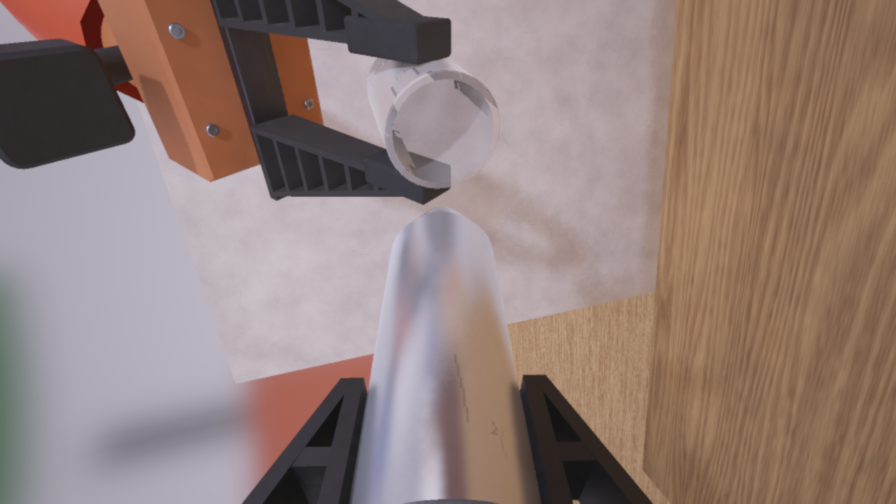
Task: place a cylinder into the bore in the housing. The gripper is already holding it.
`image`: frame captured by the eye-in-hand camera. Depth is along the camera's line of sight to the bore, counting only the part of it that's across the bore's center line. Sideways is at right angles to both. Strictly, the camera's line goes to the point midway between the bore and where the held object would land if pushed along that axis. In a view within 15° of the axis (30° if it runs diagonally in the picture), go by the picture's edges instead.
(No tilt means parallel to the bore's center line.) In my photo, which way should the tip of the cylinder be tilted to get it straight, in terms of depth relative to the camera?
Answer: Toward the camera

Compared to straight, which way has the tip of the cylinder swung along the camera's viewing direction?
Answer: Away from the camera

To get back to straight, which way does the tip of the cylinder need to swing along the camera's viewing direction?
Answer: Toward the camera

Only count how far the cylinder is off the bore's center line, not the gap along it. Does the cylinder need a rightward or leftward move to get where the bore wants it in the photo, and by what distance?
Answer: Rightward, 12.1 mm

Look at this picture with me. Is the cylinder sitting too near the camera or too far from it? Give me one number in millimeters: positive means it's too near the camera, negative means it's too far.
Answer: -14.2 mm

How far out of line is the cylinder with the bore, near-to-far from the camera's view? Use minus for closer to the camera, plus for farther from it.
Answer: +14.2 mm

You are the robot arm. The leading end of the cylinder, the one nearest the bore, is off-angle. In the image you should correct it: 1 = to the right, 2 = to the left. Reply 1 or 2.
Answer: 2
